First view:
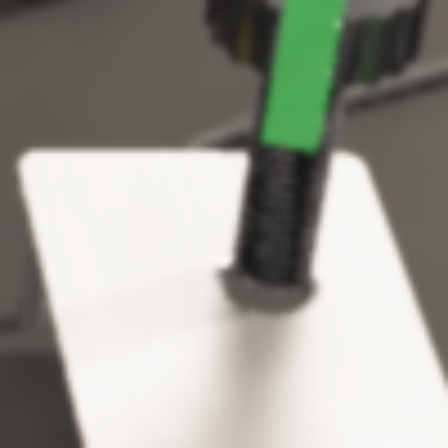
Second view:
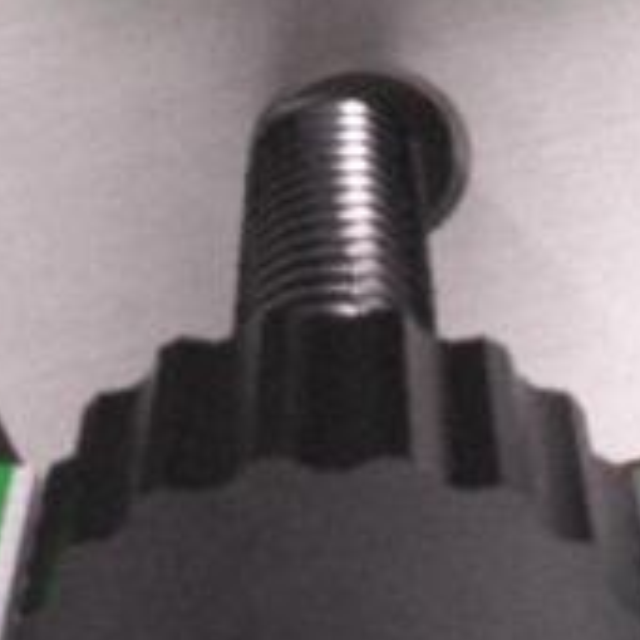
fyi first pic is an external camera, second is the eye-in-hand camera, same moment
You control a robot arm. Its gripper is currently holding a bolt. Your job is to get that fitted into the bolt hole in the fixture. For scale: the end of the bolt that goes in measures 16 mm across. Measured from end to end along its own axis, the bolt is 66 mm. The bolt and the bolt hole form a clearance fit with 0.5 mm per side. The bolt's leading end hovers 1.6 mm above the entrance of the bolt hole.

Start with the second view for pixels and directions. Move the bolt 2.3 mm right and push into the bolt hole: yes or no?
Yes. It's already straight, so go ahead.
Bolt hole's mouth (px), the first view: (266,283)
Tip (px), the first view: (270,269)
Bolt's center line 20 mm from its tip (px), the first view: (286,180)
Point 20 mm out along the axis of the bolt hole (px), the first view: (282,194)
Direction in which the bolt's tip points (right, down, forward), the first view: [-0.09, 0.80, 0.59]
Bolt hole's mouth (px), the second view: (360,161)
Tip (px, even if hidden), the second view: (334,168)
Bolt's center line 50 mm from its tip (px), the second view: (333,536)
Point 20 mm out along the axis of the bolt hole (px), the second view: (363,280)
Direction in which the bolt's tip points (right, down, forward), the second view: [0.02, -0.58, 0.82]
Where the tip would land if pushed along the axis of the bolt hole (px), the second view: (334,159)
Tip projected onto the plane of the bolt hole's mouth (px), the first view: (269,276)
